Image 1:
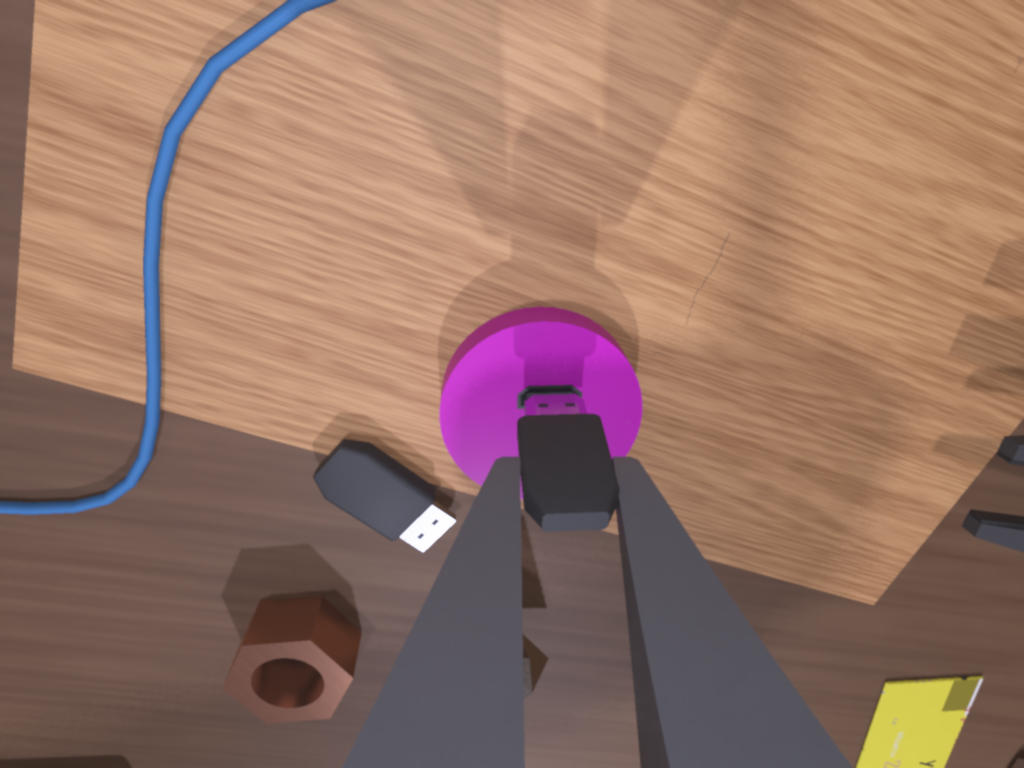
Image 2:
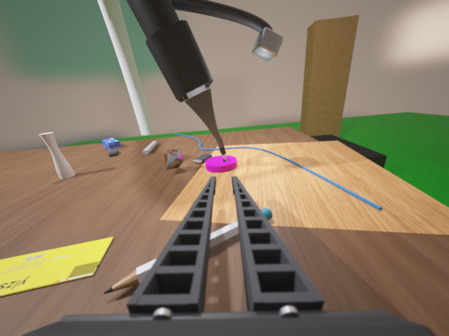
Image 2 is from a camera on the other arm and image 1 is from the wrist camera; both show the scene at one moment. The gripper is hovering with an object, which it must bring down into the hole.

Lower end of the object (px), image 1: (554, 401)
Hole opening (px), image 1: (549, 396)
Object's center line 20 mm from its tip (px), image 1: (564, 459)
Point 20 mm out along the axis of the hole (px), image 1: (560, 439)
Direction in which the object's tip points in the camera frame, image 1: [-0.06, -0.59, 0.81]
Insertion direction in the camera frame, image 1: [-0.06, -0.44, 0.90]
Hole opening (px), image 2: (224, 160)
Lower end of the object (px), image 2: (224, 158)
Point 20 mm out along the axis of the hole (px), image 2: (223, 148)
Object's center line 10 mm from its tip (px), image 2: (222, 152)
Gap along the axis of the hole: 4 mm
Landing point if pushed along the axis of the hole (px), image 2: (224, 160)
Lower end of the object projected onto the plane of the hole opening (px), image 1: (552, 394)

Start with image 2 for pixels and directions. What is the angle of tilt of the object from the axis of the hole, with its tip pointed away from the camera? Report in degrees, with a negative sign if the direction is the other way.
1

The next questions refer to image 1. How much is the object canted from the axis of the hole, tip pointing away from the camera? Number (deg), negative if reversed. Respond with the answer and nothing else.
-10

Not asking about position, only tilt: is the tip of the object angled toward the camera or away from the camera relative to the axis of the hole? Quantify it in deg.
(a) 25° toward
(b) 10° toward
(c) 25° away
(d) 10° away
b
